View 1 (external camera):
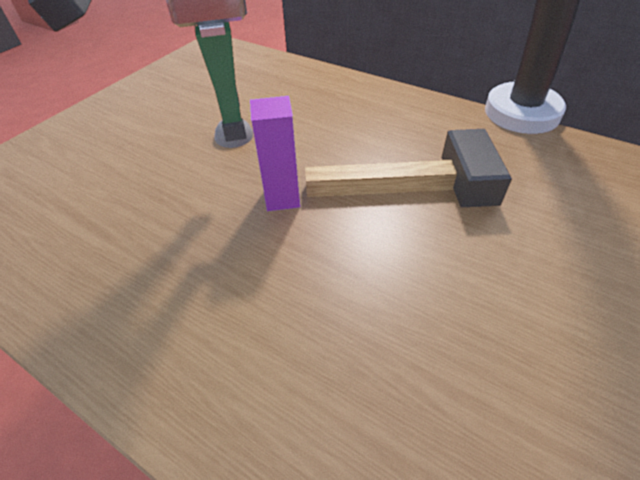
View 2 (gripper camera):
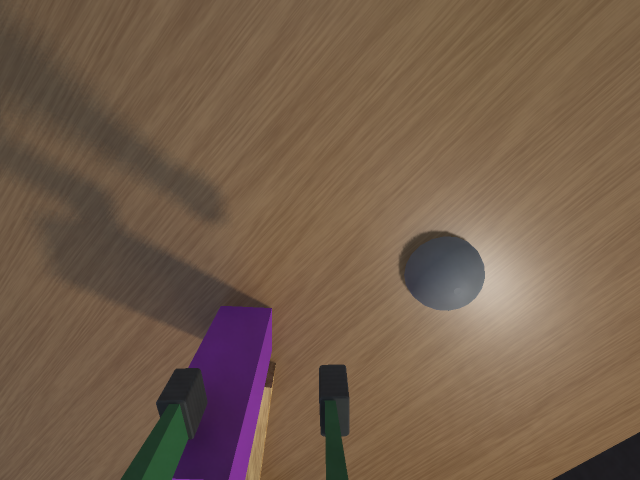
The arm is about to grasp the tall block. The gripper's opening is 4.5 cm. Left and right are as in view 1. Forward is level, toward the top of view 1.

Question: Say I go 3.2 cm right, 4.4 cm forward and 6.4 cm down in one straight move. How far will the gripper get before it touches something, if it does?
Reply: About 1.6 cm
